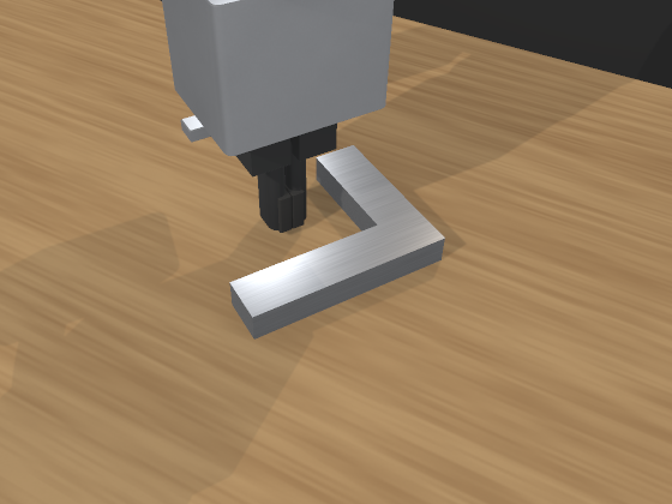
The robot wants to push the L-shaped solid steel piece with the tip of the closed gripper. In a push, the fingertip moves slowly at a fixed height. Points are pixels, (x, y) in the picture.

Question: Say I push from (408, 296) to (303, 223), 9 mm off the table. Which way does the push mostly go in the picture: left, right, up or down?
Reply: left

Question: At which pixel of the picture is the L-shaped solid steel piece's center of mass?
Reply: (349, 239)

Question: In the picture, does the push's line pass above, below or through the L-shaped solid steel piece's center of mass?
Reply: Below it

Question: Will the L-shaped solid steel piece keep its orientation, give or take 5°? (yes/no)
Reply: no
